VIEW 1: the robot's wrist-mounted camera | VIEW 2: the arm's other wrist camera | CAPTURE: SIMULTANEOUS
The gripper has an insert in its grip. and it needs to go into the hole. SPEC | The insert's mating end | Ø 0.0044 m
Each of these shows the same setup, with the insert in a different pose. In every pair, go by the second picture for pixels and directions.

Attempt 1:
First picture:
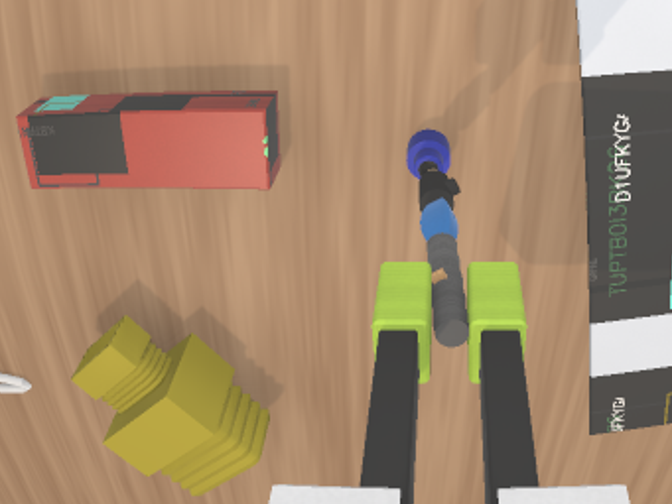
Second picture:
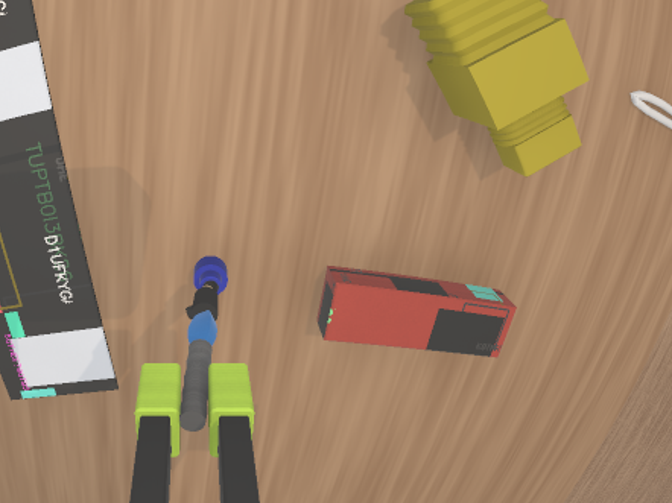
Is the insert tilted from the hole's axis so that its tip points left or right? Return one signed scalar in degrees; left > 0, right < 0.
-3
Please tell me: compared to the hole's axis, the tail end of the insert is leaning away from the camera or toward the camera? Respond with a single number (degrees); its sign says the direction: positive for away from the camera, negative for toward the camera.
1
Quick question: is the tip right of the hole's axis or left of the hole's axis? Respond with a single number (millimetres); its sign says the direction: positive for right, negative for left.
-1.2
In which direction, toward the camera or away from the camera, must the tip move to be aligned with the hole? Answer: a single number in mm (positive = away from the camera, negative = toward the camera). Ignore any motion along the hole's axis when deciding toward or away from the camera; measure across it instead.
0.3
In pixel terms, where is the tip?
(207, 290)
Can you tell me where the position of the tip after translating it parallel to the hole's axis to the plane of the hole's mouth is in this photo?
(207, 286)

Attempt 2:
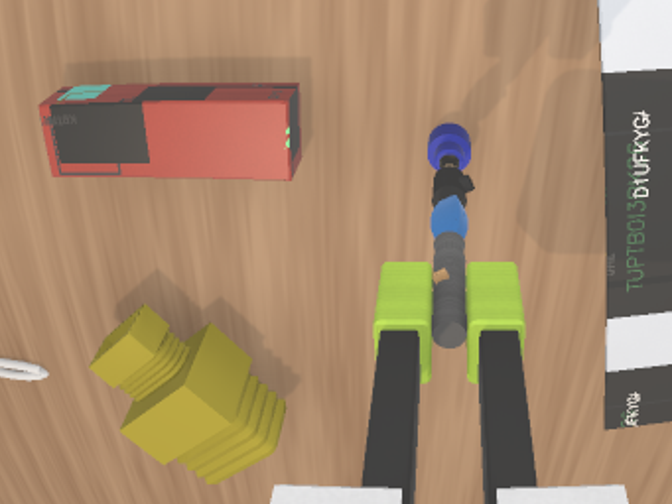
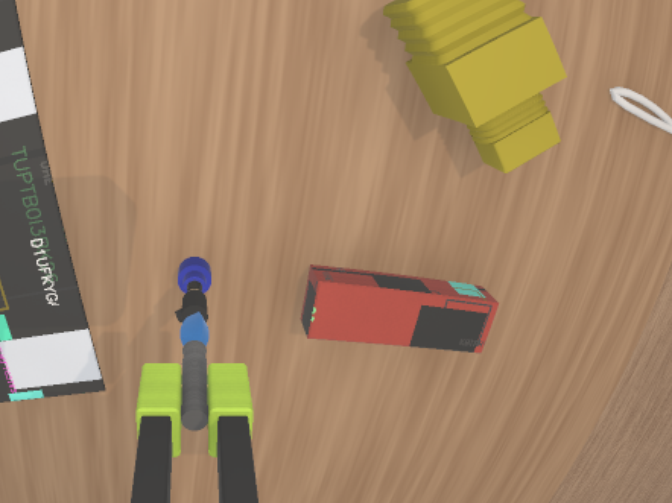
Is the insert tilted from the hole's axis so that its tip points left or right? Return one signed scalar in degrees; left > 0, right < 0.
0
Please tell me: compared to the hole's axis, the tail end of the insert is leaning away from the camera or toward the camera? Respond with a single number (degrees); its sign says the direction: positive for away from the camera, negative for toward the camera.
0
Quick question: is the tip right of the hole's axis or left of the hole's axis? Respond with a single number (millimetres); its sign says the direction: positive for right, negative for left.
0.0
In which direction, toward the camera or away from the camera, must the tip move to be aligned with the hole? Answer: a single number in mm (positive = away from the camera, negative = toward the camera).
0.0
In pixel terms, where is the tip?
(194, 294)
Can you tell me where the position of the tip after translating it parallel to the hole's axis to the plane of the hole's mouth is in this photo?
(194, 287)

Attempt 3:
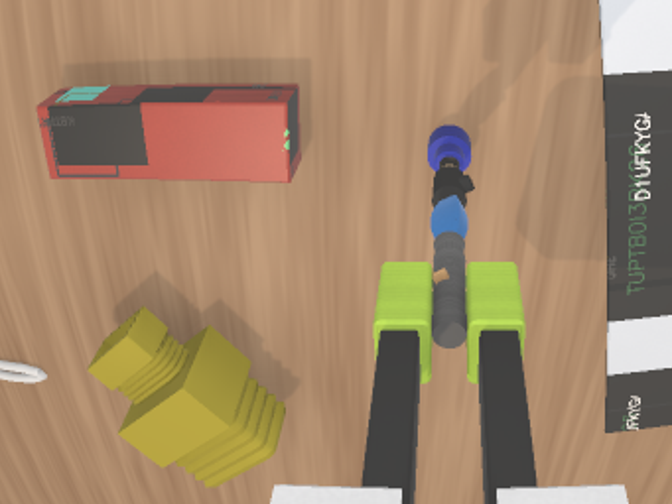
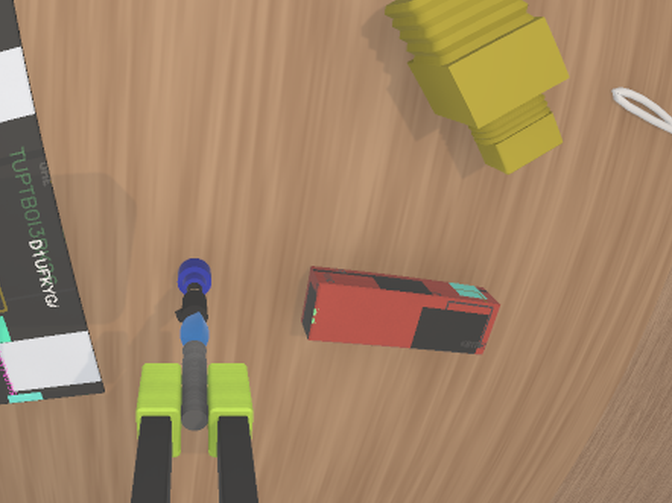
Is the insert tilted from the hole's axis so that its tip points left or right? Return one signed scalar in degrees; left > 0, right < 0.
0
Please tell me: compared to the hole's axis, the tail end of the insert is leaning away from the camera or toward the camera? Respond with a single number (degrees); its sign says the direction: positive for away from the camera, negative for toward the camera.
0
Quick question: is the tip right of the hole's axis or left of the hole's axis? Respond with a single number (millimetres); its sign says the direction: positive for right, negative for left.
0.0
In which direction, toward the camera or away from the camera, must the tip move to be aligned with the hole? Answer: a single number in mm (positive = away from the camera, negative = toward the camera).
0.0
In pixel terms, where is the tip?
(194, 294)
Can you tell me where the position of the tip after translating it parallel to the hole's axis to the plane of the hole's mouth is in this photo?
(194, 289)

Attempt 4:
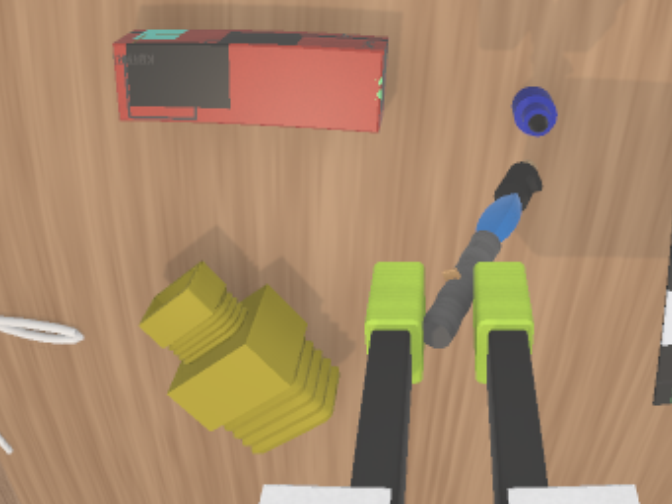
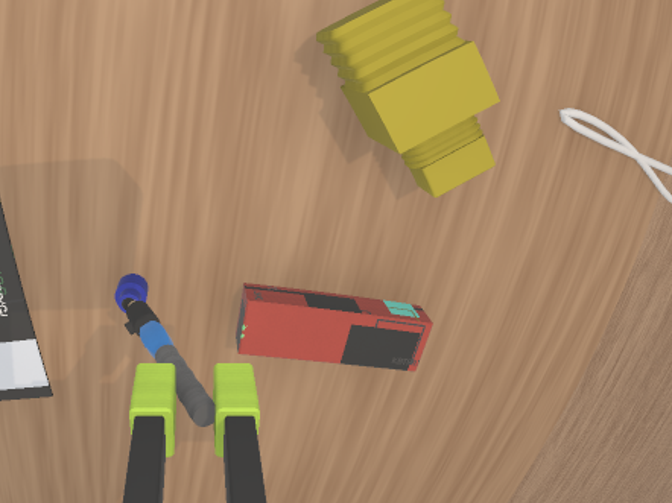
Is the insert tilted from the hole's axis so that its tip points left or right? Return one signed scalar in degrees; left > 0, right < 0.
18
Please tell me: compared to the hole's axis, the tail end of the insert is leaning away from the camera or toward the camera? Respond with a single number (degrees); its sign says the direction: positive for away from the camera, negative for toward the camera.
-9
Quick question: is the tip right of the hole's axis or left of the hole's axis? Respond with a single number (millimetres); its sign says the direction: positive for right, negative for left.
2.0
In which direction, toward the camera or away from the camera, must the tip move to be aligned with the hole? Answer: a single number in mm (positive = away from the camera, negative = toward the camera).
7.2
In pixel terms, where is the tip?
(134, 306)
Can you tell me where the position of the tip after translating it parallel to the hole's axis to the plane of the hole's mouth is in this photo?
(138, 288)

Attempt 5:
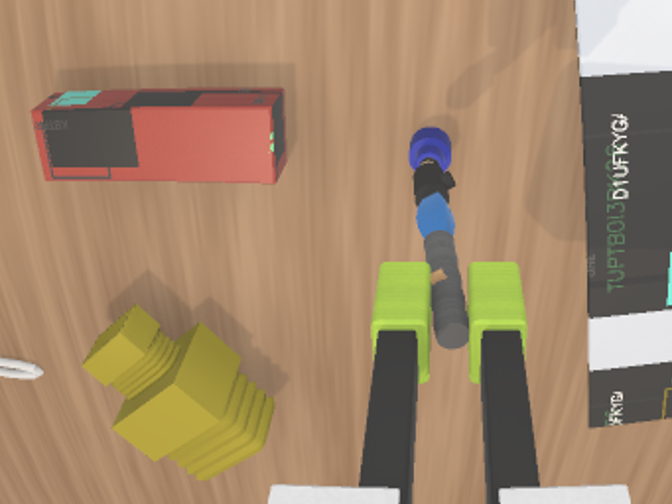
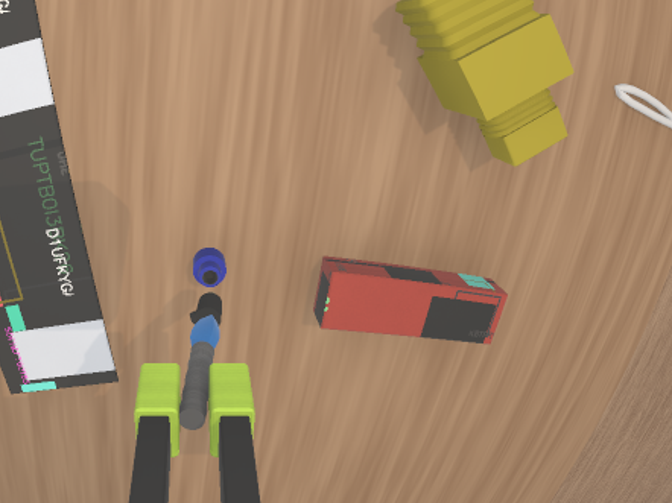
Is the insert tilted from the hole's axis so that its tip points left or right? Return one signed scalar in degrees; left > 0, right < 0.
-5
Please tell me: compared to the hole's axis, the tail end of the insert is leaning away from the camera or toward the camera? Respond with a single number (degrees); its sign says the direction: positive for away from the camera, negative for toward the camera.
-1
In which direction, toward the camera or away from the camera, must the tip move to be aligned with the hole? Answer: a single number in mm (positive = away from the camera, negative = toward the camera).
-3.5
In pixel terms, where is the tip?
(211, 297)
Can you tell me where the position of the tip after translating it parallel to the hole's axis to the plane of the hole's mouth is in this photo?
(210, 286)
